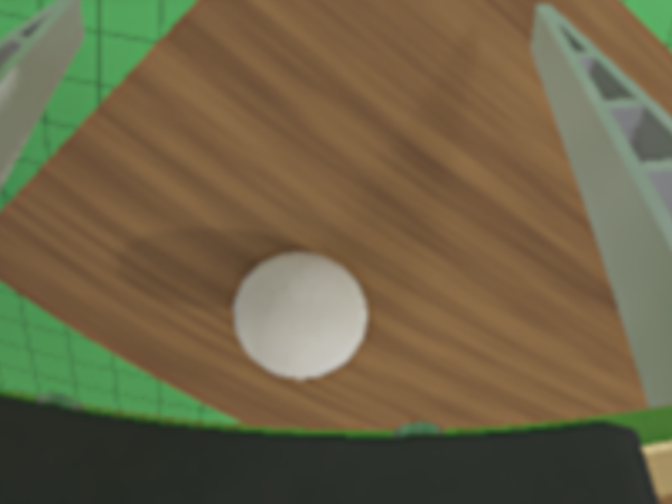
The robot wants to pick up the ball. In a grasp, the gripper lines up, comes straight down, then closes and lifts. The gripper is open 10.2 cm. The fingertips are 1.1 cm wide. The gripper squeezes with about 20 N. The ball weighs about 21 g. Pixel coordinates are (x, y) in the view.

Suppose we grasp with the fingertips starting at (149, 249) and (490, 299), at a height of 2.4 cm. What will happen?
A finger catches its edge, and pushes it aside.
